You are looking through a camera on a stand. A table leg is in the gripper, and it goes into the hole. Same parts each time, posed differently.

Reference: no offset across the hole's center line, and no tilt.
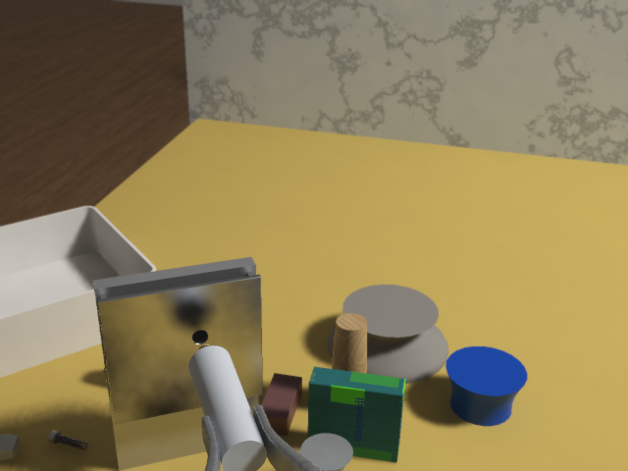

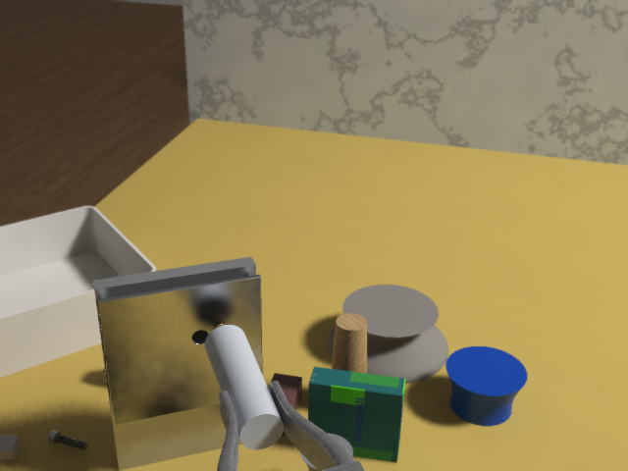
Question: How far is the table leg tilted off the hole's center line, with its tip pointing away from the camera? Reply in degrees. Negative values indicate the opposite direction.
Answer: 0
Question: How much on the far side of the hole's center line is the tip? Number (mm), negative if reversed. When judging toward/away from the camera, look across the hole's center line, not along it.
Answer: -2.3
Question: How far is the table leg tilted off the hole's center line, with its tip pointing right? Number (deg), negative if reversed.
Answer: 0
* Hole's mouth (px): (200, 337)
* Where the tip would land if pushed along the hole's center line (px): (218, 326)

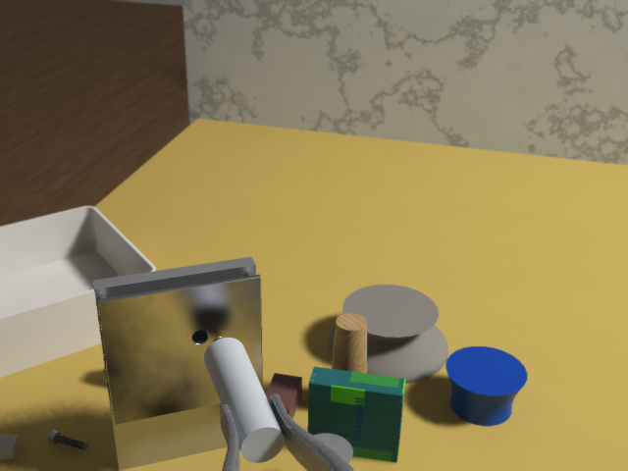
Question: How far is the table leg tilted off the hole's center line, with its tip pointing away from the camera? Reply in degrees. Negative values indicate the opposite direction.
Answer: 0
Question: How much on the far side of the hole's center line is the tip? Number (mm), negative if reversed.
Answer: +4.3
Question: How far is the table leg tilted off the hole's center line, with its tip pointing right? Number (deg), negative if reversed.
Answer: -1
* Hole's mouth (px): (200, 337)
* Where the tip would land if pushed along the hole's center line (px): (217, 337)

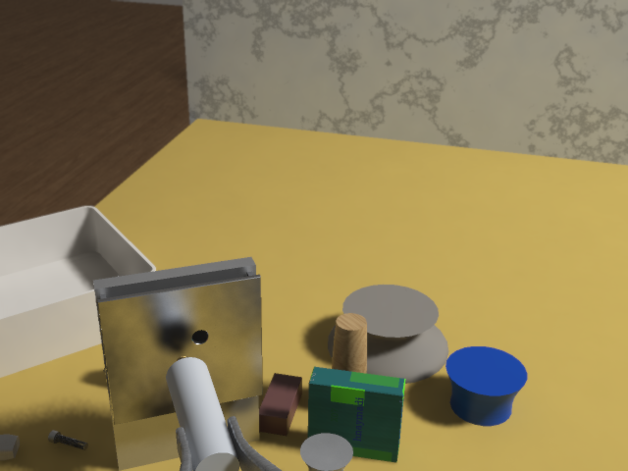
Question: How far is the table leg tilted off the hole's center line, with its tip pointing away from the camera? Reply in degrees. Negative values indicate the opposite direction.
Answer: 0
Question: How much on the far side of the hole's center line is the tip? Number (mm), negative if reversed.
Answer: +7.1
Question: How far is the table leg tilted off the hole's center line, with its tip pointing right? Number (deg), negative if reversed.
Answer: 0
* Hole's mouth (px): (200, 337)
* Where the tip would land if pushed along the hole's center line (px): (180, 354)

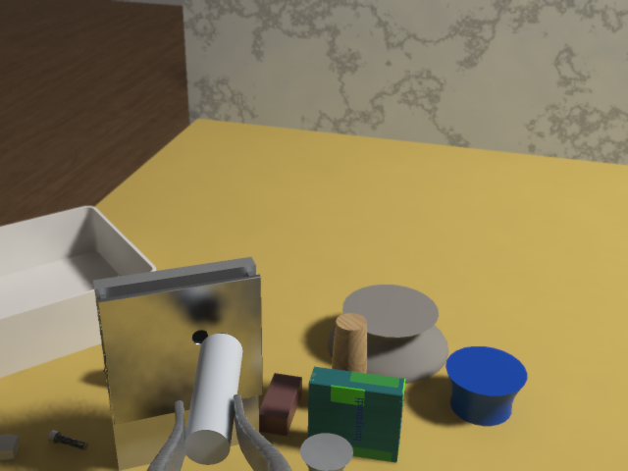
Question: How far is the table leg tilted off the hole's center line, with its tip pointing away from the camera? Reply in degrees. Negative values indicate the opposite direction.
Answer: +5
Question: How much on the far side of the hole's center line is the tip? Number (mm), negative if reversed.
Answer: -0.4
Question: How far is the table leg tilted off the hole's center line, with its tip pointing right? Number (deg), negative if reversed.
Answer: +17
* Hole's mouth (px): (200, 337)
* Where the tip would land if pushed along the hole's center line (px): (219, 328)
